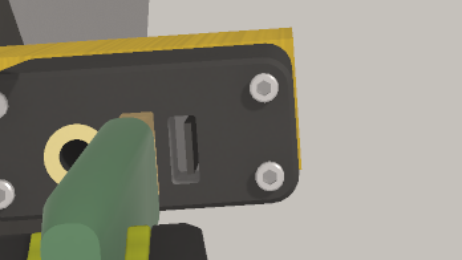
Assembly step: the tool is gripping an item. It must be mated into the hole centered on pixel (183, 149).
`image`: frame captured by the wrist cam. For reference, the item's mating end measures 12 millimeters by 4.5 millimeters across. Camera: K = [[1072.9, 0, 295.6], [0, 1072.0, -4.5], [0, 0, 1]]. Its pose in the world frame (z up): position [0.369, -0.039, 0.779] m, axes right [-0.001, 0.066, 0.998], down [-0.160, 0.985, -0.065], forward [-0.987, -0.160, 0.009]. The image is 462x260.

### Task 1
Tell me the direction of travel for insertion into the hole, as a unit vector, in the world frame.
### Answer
[-0.98, -0.19, 0.00]

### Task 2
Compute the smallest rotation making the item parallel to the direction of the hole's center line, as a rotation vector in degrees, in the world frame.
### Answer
[0, 1, -3]

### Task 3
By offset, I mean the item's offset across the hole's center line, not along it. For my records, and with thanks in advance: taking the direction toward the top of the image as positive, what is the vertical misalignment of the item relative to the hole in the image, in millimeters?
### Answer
+8 mm

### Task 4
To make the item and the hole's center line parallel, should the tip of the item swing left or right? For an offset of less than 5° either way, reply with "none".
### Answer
none

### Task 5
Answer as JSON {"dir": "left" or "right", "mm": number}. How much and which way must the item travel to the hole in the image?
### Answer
{"dir": "right", "mm": 1}

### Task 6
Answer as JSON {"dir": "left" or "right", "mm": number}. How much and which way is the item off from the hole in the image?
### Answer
{"dir": "left", "mm": 1}

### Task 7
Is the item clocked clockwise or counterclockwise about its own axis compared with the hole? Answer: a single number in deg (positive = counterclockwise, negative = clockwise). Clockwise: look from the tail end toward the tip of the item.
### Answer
0

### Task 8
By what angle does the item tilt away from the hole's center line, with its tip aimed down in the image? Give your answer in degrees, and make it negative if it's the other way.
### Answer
-3

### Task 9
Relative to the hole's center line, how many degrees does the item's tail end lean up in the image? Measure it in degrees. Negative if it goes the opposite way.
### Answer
-3

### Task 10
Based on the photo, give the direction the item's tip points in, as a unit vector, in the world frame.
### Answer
[-0.97, -0.24, -0.01]

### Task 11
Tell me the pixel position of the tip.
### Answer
[140, 154]

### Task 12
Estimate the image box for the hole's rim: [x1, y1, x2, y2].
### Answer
[167, 114, 200, 184]

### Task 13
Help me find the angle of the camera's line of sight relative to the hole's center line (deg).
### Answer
11°

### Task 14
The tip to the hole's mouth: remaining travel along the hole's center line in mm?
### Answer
Can't tell exactly from nearly end-on: about 40 to 61 mm. A side view would settle it.

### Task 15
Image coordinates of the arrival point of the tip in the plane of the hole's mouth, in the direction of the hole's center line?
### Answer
[176, 105]
